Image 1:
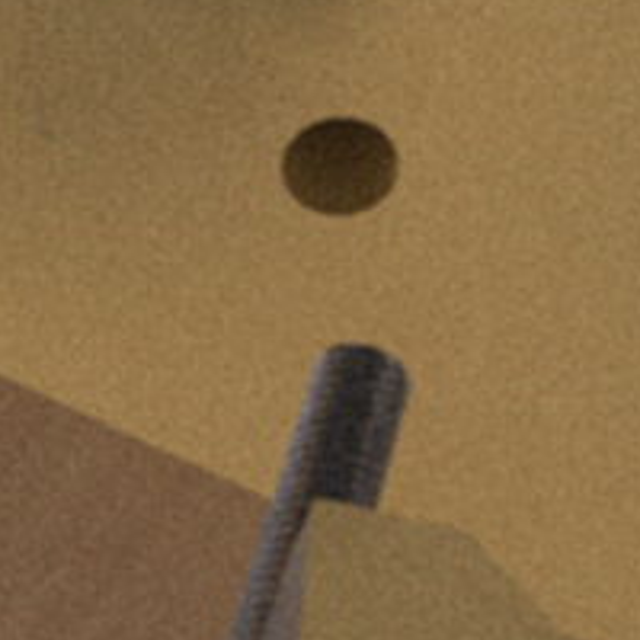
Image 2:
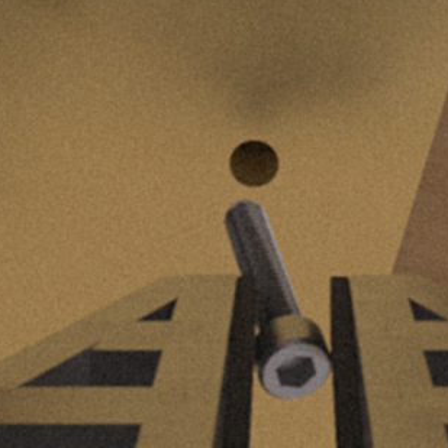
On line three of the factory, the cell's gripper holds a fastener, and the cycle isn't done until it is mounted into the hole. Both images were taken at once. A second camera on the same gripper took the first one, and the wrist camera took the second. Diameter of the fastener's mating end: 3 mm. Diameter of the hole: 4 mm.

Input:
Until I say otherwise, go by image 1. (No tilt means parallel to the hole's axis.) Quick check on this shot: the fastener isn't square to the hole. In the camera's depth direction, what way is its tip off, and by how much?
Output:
Toward the camera, 8°
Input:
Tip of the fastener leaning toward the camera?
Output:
Yes
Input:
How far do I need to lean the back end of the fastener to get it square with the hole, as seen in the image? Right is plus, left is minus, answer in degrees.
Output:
15°
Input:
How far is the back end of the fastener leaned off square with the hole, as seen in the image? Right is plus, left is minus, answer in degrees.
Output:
-15°
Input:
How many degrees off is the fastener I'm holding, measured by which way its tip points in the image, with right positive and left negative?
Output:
15°
